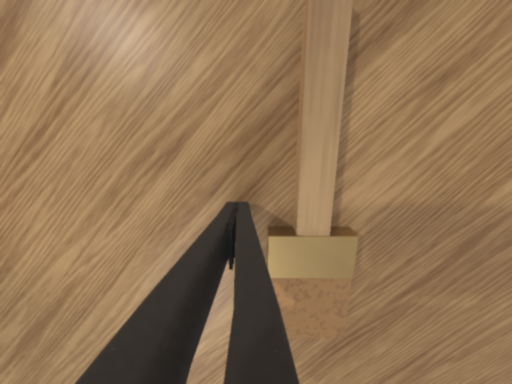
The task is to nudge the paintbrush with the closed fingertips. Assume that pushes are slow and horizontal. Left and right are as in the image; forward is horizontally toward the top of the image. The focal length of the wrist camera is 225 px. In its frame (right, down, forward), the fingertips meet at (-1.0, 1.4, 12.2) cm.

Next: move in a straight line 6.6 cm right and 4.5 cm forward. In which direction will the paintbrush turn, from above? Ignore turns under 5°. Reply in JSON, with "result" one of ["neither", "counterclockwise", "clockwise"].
{"result": "clockwise"}

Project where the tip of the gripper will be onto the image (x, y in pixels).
(372, 131)

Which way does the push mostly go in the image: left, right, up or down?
right

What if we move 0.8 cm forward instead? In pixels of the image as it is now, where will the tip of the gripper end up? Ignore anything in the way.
(237, 203)

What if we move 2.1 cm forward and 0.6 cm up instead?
(235, 182)
